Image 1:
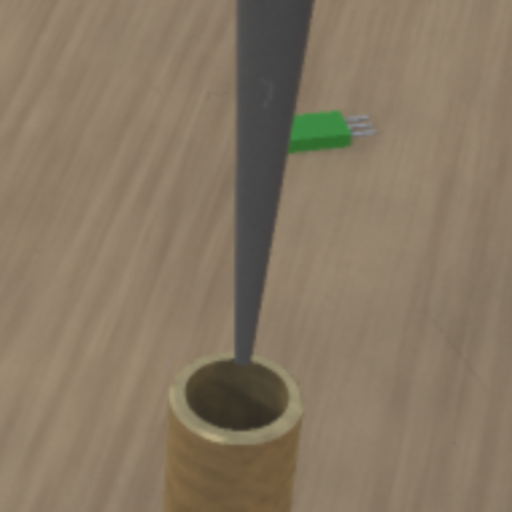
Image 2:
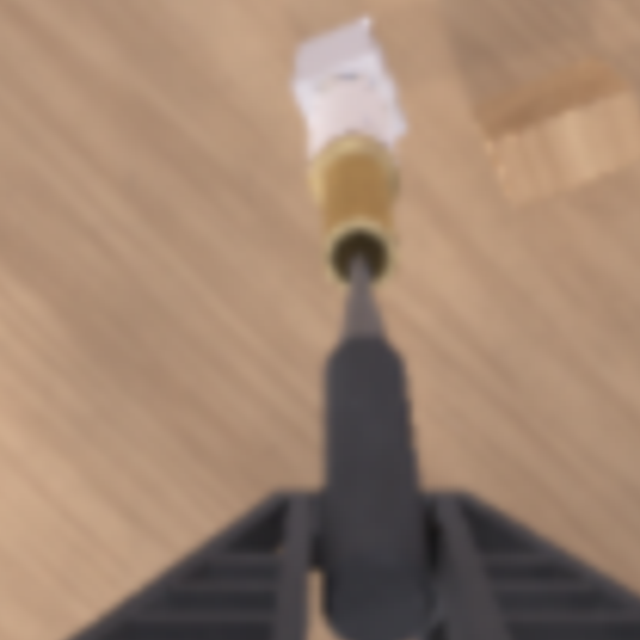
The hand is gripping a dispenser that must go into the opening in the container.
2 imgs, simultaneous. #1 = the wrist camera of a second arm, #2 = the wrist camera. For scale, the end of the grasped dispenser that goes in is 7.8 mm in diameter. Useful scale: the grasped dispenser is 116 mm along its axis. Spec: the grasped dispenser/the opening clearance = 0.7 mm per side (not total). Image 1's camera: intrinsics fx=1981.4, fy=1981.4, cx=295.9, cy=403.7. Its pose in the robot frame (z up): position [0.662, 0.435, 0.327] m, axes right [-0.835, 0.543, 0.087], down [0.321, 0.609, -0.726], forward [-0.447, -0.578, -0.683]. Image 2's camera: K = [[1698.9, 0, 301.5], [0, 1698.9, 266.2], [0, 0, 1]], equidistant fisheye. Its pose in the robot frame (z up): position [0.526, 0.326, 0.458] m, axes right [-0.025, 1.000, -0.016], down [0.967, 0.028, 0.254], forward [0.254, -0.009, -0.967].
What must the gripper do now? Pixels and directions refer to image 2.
It's lined up and straight, so push it straight in.
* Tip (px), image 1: (242, 359)
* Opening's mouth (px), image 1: (237, 394)
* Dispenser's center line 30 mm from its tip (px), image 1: (269, 64)
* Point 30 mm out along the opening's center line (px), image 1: (263, 109)
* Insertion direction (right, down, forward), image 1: [-0.09, 0.73, 0.68]
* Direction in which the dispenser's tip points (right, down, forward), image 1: [-0.09, 0.73, 0.68]
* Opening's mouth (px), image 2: (360, 257)
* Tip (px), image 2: (358, 261)
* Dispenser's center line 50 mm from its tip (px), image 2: (364, 365)
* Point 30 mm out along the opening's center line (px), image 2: (364, 313)
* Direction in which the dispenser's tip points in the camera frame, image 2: [0.02, -0.25, 0.97]
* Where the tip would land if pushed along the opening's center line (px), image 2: (358, 254)
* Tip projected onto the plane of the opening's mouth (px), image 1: (239, 390)
